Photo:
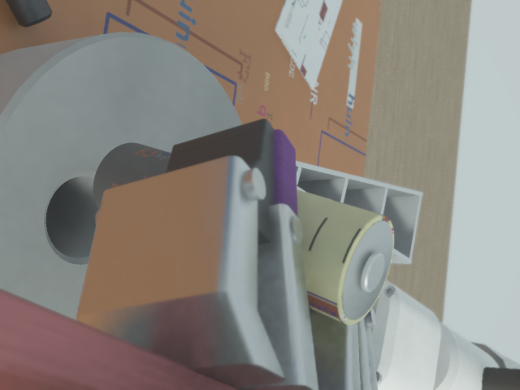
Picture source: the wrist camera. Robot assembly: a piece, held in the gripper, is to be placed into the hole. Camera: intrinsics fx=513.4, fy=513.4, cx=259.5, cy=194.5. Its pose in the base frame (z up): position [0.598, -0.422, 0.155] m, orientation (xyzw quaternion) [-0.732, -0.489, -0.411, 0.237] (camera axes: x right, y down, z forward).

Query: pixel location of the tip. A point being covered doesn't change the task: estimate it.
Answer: (127, 182)
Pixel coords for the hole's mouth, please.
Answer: (86, 217)
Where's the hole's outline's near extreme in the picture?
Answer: (49, 215)
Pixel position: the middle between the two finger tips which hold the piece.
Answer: (265, 189)
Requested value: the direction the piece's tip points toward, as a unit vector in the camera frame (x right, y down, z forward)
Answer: [-0.78, -0.25, 0.58]
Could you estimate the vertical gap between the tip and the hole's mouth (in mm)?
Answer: 12.0
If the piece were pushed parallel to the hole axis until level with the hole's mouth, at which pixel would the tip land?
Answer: (96, 180)
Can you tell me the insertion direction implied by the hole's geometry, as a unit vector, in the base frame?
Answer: [0.00, 0.00, -1.00]
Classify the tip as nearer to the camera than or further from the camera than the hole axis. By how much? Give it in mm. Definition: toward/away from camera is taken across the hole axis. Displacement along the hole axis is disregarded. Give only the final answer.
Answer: 2.1 mm further
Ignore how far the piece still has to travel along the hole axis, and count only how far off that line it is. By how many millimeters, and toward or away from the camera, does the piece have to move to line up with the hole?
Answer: 2.1 mm toward the camera.
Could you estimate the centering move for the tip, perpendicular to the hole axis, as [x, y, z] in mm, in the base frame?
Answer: [8.1, -6.9, 0.0]
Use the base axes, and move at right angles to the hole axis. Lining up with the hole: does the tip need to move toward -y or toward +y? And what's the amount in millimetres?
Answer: 6.9 mm -y
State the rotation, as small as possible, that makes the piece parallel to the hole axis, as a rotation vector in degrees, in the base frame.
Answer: [-7, -9, 0]
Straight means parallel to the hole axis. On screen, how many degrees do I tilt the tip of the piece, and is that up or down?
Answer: 11°, down
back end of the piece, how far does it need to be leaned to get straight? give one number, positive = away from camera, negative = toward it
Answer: +2°
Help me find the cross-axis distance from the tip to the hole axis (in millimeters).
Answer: 10.6
